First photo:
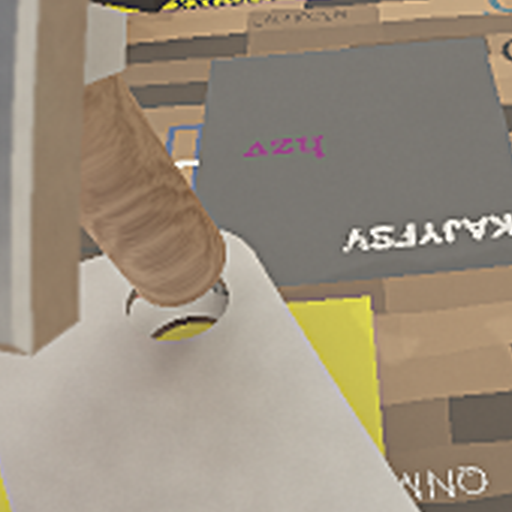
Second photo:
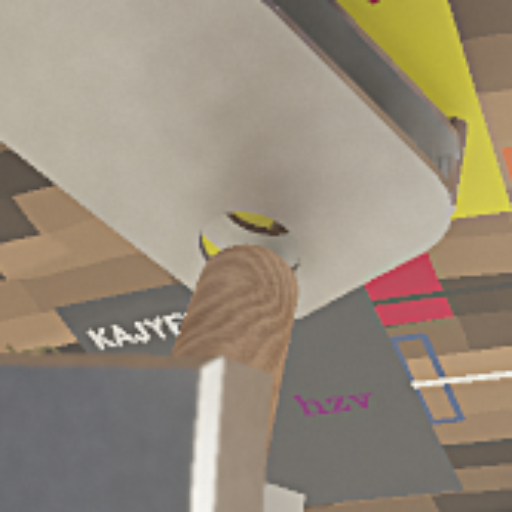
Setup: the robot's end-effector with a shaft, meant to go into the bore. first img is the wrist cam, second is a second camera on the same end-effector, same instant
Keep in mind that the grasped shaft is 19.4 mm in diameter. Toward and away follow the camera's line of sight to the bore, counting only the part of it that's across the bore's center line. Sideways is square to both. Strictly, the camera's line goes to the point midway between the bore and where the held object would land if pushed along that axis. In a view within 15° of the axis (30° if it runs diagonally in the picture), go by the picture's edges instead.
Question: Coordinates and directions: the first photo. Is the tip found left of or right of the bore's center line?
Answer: right

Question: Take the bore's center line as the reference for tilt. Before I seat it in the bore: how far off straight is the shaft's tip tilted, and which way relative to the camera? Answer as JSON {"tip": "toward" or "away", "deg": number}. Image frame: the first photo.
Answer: {"tip": "away", "deg": 12}

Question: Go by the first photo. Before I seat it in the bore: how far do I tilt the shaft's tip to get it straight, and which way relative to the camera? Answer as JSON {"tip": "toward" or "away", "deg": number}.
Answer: {"tip": "toward", "deg": 12}

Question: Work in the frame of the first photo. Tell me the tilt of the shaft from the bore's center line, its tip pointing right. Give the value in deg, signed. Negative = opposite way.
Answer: +14

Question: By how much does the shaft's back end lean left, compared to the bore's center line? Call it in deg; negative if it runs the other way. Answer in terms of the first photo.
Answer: +14

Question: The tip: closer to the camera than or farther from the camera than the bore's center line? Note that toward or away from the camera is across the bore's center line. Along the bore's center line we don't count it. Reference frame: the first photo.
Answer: farther

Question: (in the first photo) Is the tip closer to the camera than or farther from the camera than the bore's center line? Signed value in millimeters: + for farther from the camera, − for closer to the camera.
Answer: +4
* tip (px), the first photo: (177, 261)
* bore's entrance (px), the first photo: (177, 301)
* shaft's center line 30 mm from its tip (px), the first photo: (111, 170)
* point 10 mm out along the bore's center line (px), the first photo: (166, 263)
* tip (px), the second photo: (248, 290)
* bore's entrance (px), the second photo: (249, 250)
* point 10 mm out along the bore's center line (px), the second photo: (237, 288)
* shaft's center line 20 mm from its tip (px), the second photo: (231, 347)
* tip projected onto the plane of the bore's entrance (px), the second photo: (254, 267)
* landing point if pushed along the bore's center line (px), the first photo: (183, 283)

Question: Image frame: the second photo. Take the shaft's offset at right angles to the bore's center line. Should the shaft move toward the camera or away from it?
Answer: toward

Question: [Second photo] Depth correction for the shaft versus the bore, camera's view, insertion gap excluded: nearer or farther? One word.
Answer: nearer
